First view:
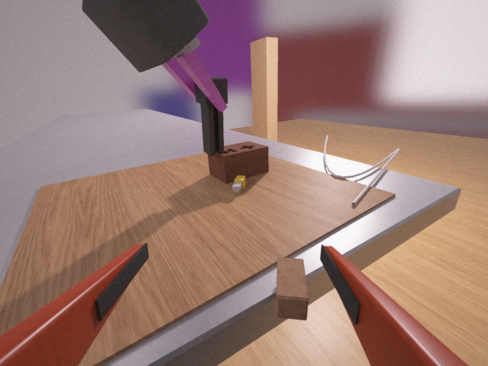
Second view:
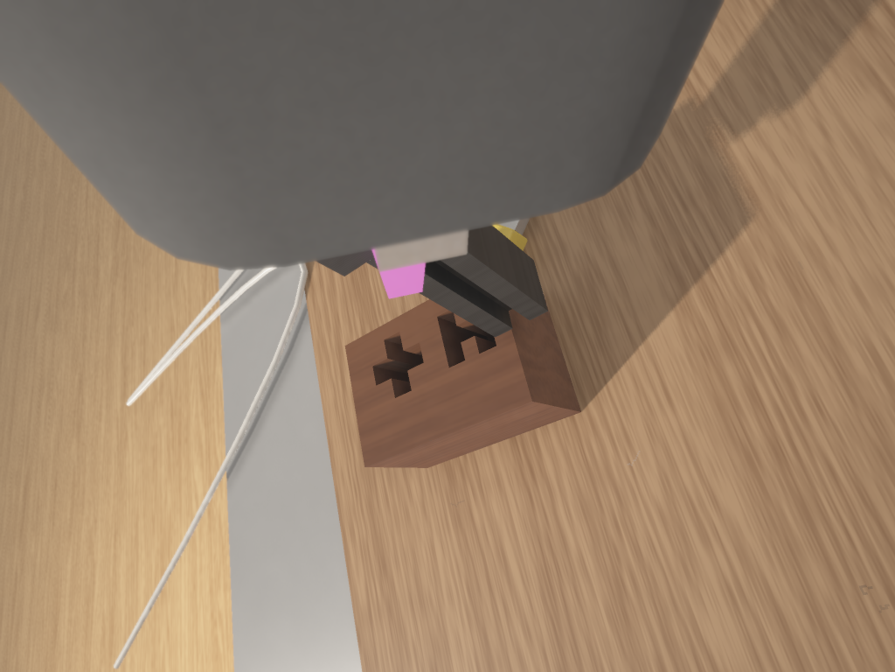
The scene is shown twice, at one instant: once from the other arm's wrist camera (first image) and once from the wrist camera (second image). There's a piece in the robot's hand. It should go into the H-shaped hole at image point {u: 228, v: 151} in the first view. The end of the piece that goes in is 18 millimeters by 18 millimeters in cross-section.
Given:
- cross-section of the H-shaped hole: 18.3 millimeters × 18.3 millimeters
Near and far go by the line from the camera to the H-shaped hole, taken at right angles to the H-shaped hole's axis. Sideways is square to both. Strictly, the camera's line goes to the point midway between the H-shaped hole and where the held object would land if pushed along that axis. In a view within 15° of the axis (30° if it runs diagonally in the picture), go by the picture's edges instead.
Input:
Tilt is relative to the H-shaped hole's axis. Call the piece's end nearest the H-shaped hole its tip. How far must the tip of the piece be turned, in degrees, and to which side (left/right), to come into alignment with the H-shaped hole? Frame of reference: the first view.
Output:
3.3 degrees, right
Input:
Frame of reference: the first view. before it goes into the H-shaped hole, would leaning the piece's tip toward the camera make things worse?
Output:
no
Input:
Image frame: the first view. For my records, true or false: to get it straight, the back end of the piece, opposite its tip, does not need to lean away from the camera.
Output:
False
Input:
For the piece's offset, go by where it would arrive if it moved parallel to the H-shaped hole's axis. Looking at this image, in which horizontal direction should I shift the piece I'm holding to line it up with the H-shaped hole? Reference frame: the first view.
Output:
To the right.
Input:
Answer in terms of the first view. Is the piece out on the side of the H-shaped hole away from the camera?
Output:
No
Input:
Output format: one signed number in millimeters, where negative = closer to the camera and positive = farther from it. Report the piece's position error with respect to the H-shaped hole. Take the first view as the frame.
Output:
-10.1
